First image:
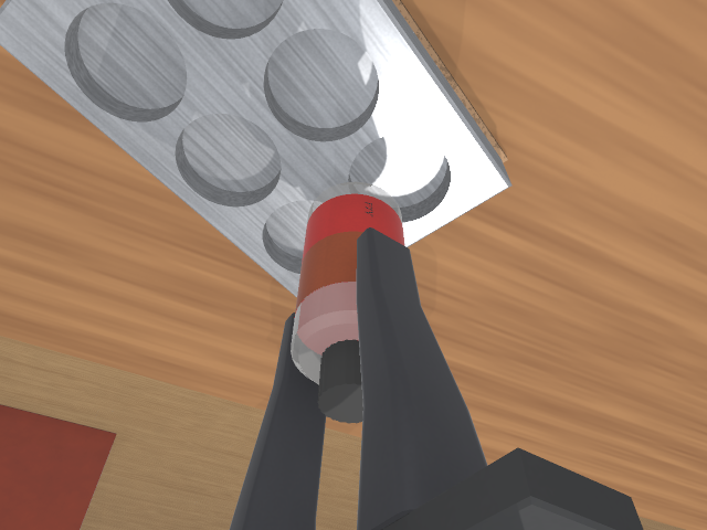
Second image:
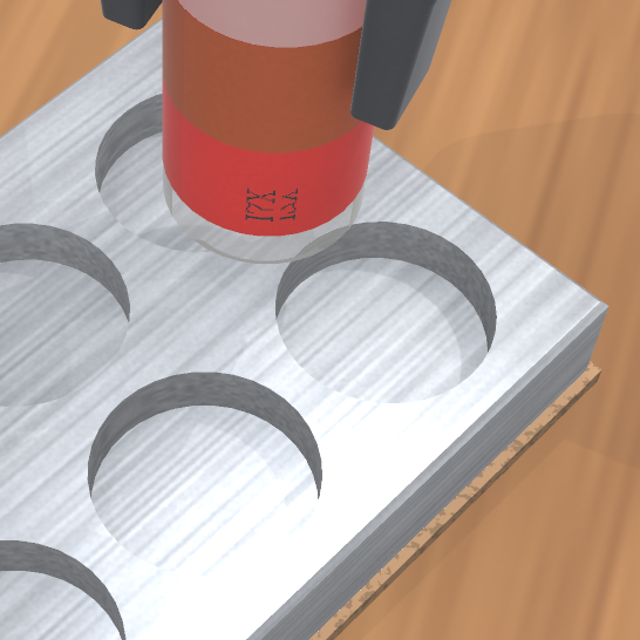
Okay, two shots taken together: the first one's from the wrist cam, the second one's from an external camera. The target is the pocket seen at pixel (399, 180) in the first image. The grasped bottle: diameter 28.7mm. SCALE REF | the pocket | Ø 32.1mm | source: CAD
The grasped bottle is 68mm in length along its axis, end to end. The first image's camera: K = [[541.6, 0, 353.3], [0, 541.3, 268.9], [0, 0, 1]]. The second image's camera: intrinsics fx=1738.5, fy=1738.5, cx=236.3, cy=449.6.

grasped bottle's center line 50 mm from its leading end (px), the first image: [352, 341]
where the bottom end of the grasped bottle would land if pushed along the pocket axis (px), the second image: [260, 235]
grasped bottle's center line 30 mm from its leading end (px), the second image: [274, 43]
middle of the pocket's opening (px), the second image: [200, 167]
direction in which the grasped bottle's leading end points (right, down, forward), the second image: [-0.04, 0.50, 0.86]
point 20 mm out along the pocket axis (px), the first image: [403, 217]
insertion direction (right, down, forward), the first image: [0.01, -0.65, 0.76]
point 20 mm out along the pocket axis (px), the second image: [201, 76]
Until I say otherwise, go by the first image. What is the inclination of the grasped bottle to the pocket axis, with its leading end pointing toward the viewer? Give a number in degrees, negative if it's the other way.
1
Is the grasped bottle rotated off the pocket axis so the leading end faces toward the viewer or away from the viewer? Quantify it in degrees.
toward, 1 deg
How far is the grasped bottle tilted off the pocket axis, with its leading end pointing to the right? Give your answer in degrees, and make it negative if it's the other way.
0
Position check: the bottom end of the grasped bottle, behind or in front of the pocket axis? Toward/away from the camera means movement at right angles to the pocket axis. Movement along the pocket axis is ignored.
behind
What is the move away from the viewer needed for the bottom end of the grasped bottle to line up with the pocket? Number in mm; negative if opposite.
-6.2
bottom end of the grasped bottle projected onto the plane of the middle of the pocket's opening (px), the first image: [355, 200]
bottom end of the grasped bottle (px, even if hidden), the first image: [355, 218]
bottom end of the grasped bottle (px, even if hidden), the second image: [262, 191]
